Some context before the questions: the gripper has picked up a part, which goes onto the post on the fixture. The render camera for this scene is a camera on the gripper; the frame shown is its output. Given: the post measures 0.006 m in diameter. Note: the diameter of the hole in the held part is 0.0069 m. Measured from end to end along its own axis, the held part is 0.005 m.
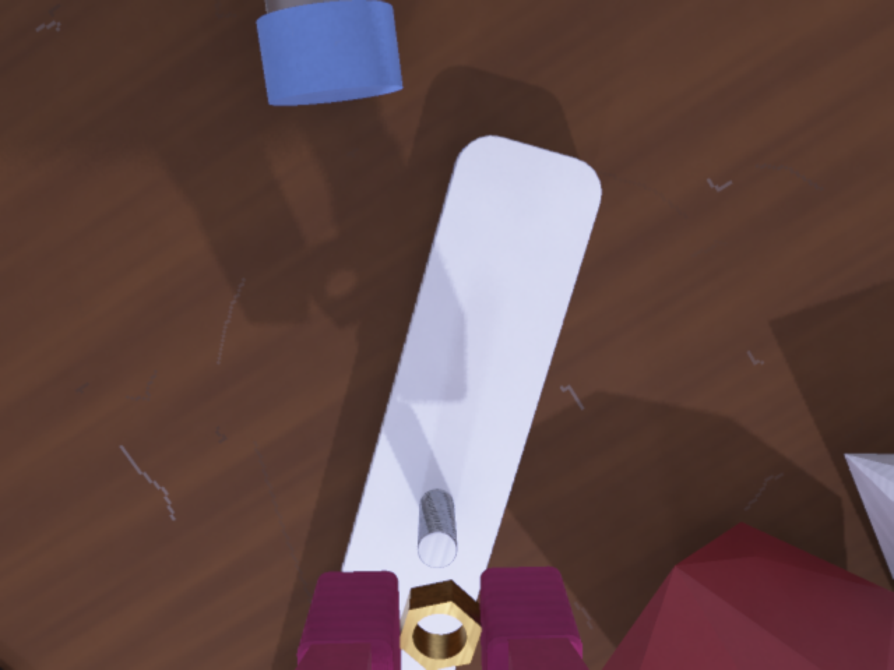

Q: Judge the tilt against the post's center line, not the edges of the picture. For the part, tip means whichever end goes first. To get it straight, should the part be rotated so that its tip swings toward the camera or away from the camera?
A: Away from the camera

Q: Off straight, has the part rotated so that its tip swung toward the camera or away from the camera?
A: Toward the camera

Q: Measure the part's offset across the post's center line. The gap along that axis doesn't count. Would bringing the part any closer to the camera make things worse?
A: No

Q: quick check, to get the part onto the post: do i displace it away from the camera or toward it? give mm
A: toward the camera, 3.4 mm
